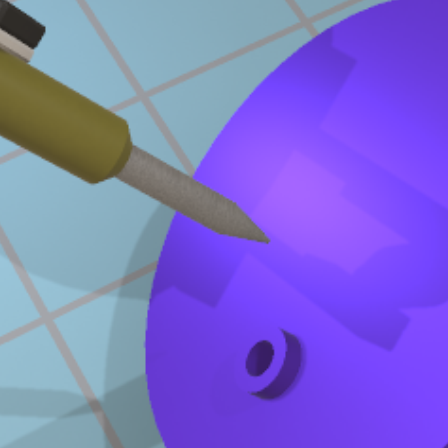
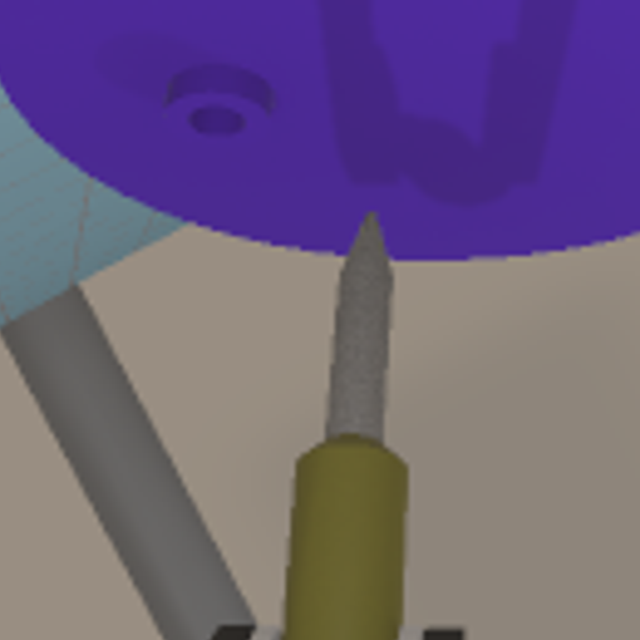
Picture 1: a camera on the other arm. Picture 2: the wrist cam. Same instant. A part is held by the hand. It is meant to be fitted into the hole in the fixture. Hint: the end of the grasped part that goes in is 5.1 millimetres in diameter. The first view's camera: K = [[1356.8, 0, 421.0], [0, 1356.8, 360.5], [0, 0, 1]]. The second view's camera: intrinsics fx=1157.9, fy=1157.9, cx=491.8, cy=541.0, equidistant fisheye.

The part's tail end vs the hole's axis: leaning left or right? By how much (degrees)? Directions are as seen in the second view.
left, 3°
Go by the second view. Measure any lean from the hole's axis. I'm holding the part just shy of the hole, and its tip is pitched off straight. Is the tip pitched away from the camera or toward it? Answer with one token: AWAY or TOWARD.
AWAY
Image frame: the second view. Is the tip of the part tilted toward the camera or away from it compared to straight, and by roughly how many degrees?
Away from the camera, 10°
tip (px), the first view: (268, 241)
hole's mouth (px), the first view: (259, 358)
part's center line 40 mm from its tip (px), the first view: (21, 104)
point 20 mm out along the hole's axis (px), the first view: (159, 310)
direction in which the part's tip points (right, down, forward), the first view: [0.72, 0.38, 0.58]
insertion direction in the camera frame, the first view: [0.62, 0.33, 0.71]
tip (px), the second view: (371, 212)
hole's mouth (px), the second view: (216, 121)
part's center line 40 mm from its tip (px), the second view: (343, 613)
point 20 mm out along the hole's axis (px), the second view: (197, 302)
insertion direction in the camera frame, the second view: [0.00, -0.98, 0.20]
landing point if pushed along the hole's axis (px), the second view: (375, 121)
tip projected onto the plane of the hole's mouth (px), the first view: (317, 269)
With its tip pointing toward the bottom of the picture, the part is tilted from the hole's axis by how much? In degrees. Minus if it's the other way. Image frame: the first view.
0
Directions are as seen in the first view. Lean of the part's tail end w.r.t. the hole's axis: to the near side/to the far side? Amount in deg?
far side, 10°
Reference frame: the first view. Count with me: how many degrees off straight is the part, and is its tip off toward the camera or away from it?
10 degrees, toward the camera.
